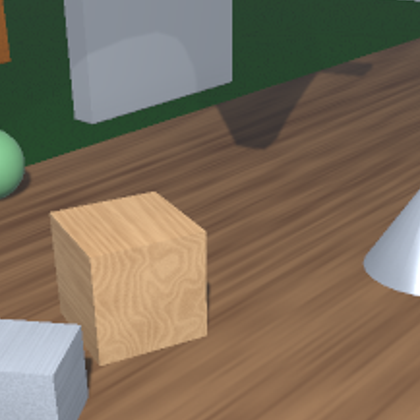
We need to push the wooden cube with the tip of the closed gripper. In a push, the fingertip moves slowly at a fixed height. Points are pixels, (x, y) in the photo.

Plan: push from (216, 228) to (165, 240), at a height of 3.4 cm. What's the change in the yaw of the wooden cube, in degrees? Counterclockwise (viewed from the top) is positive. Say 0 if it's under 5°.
0

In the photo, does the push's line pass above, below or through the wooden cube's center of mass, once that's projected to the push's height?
Through it

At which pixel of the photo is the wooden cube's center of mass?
(128, 274)

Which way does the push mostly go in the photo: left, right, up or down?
left
